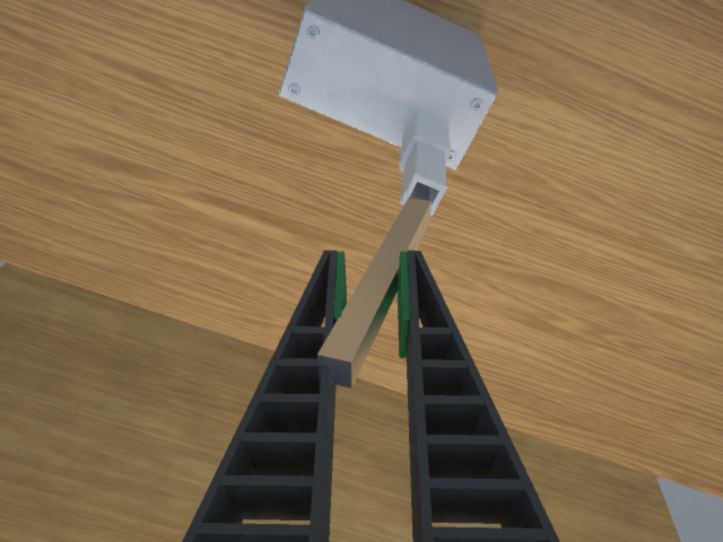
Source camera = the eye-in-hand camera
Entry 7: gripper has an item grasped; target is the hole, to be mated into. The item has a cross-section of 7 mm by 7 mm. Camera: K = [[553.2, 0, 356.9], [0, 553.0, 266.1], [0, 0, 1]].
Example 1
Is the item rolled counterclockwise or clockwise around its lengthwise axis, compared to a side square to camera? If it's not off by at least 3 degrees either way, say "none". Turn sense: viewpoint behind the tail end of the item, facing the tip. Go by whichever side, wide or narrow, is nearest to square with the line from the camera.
Counterclockwise
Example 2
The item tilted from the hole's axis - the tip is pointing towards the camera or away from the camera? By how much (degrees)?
Away, 1 degree
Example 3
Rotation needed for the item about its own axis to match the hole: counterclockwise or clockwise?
Clockwise
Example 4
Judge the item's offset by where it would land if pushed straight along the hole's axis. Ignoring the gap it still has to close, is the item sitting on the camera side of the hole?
Yes
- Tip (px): (419, 209)
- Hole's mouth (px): (423, 196)
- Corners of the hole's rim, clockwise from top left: (417, 181), (439, 190), (428, 210), (407, 201)
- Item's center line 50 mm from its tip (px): (369, 305)
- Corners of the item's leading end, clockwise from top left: (408, 197), (431, 200), (429, 221), (407, 218)
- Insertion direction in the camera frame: [0.11, -0.56, 0.82]
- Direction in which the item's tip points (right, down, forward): [0.32, -0.52, 0.79]
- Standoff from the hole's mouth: 17 mm
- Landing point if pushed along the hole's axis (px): (420, 185)
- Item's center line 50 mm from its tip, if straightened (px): (414, 314)
